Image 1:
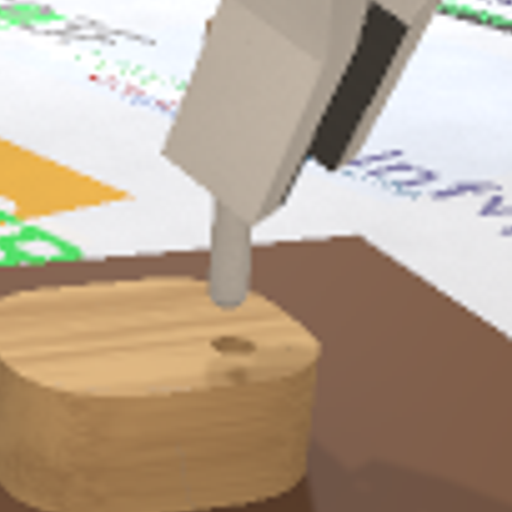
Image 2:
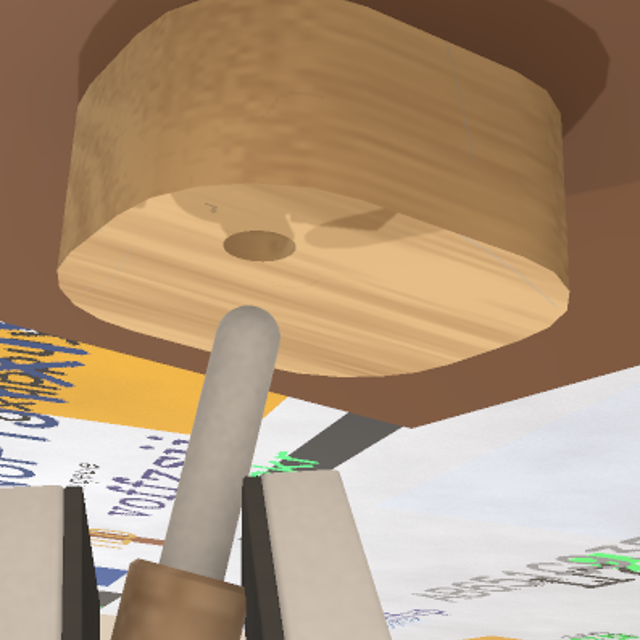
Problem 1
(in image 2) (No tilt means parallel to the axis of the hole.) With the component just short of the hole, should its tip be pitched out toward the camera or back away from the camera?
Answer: Back away from the camera

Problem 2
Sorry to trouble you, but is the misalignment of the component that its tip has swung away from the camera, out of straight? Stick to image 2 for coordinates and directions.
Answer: No

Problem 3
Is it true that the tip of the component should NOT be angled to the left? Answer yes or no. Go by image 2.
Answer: no

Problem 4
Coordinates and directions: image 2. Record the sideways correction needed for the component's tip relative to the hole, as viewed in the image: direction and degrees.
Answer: Left, 9.9°

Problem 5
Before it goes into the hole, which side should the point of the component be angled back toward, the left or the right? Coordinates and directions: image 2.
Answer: It should be angled back toward the left.

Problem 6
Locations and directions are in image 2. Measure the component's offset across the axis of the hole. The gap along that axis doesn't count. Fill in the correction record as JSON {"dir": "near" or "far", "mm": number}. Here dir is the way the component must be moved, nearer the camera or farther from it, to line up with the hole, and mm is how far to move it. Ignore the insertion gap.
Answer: {"dir": "near", "mm": 1.3}

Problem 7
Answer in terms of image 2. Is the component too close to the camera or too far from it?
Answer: Too far
